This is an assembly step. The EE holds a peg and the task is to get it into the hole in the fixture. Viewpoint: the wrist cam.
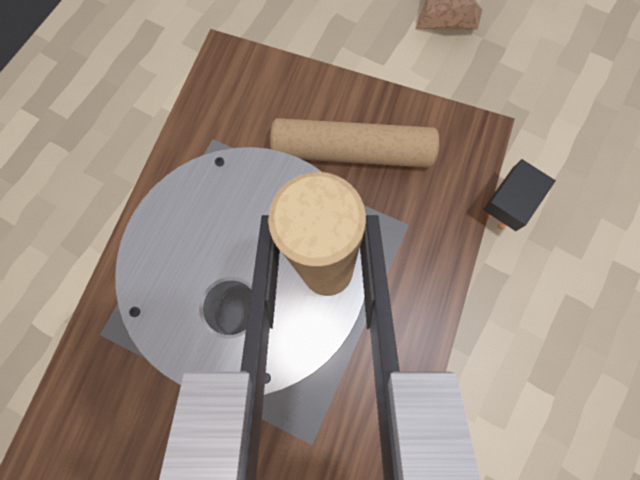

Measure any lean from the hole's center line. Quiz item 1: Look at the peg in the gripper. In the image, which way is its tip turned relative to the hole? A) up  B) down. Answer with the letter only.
A
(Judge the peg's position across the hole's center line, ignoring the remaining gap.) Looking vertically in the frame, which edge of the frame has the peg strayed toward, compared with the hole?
The top edge
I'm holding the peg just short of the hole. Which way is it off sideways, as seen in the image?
Right.
